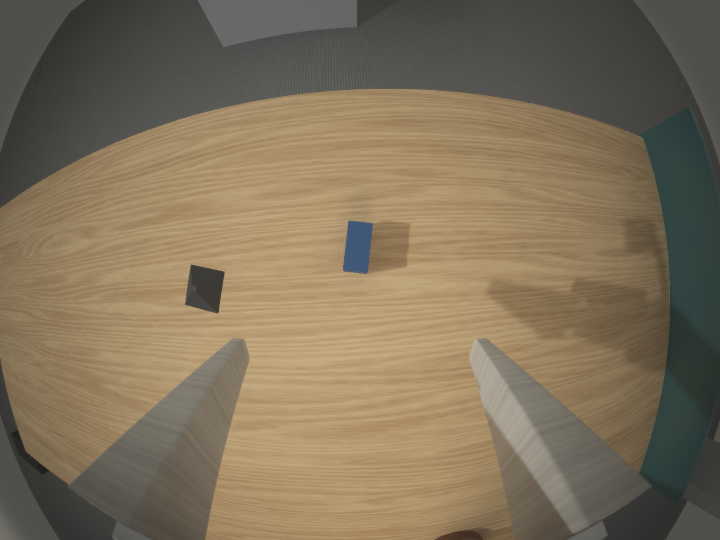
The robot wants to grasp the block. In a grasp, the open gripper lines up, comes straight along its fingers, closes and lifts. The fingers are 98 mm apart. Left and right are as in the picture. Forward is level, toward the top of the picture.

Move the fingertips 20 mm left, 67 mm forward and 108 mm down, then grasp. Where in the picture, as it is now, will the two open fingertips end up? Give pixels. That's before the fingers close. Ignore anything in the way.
(275, 237) and (396, 236)

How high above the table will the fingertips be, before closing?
39 mm

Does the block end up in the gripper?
No
